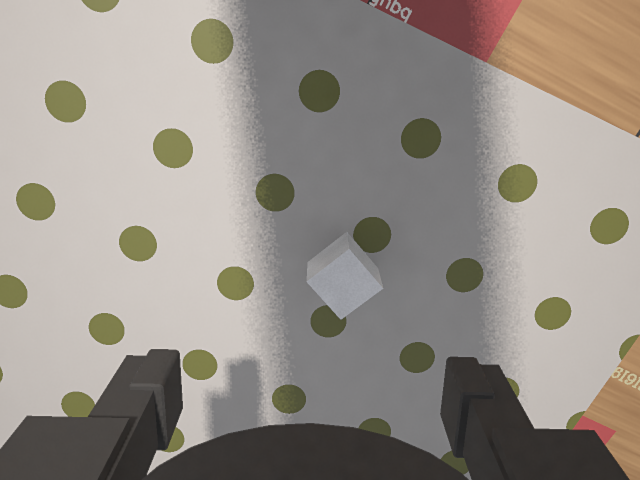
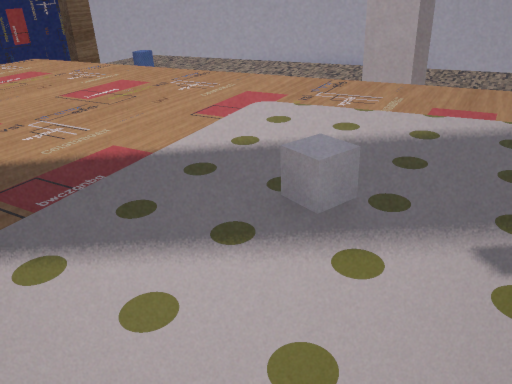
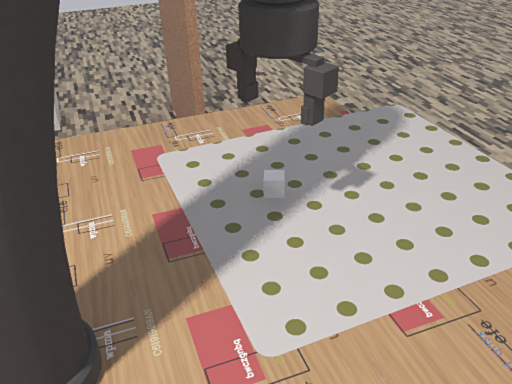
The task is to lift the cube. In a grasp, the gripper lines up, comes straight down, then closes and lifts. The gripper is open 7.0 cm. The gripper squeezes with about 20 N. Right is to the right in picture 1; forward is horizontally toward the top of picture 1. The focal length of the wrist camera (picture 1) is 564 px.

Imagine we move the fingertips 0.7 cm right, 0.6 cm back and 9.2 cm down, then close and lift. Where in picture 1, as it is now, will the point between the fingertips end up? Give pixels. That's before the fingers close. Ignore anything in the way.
[333, 273]

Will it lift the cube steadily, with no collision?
Yes

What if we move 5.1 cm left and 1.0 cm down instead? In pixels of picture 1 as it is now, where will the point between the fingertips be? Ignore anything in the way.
[135, 362]

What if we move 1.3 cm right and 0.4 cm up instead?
[361, 391]
